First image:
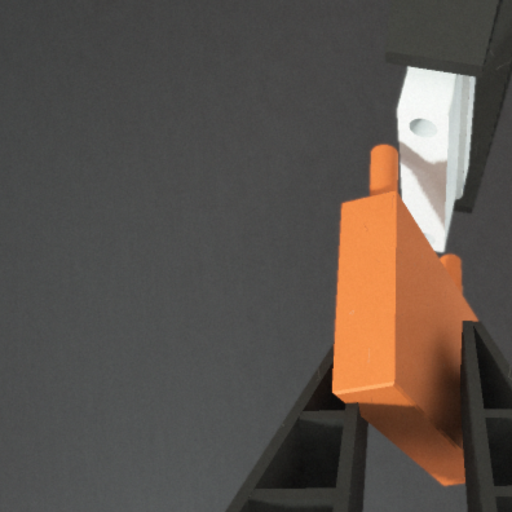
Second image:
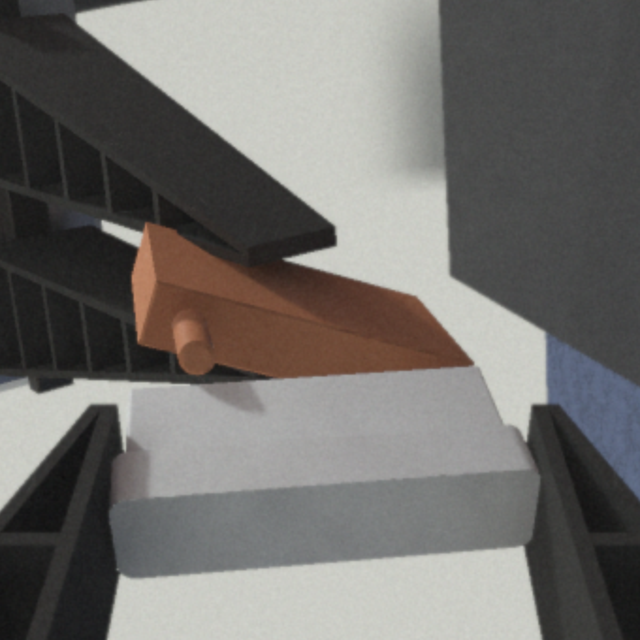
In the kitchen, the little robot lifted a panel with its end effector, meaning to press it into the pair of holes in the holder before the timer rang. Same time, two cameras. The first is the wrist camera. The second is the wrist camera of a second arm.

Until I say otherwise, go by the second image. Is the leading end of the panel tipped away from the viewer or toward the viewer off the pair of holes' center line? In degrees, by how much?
Toward, 10.8°
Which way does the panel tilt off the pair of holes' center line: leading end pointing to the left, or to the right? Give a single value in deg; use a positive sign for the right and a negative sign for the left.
5.7
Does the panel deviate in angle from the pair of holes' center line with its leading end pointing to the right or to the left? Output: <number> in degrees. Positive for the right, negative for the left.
5.7
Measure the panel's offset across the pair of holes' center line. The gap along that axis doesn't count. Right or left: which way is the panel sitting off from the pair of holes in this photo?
right
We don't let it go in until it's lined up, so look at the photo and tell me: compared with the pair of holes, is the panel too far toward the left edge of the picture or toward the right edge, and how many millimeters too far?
Toward the right edge, 4 mm
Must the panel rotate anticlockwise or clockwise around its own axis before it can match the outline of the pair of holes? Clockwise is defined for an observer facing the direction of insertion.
Clockwise
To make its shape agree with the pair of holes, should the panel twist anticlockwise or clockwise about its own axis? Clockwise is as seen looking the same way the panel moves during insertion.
Clockwise
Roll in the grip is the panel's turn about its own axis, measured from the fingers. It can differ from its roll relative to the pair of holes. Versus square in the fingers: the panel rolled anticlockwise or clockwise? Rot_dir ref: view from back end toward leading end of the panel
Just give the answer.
Anticlockwise
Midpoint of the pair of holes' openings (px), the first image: (423, 189)
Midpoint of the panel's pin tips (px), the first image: (420, 210)
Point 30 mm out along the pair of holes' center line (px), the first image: (391, 326)
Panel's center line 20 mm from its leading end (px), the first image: (421, 297)
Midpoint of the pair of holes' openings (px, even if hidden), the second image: (307, 405)
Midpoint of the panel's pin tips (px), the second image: (331, 391)
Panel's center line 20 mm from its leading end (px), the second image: (305, 341)
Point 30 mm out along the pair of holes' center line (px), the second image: (286, 294)
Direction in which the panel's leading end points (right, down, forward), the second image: [0.18, 0.41, -0.89]
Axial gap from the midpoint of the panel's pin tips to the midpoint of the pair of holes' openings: 3 mm
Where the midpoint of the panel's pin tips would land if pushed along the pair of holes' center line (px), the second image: (333, 402)
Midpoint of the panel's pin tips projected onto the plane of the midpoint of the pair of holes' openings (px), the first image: (423, 199)
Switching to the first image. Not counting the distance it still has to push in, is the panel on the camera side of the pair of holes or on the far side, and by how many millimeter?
On the far side, 4 mm.
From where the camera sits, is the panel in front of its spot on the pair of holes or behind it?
behind
